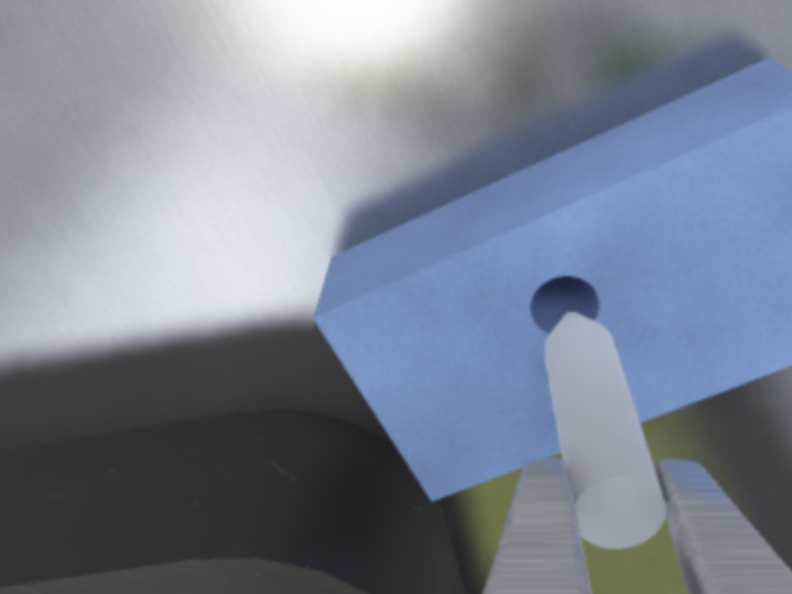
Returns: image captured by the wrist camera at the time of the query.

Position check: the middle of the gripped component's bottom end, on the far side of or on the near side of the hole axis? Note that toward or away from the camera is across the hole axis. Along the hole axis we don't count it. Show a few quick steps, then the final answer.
Tip at (571, 318), hole at (564, 306)
Gap along the axis ≈ 2.0 mm
Pushed straight in, it lands at (569, 312)
Its miss has a component of 7.0 px to the far side
Scale that way ≈ 5.33 px/mm
Offset = 7.0 / 5.33 = 1.3 mm
So: far side
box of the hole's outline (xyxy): [530, 276, 599, 336]
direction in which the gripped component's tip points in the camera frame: [0.00, -0.46, 0.89]
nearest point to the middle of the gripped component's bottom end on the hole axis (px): (566, 312)
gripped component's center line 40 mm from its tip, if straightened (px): (610, 482)
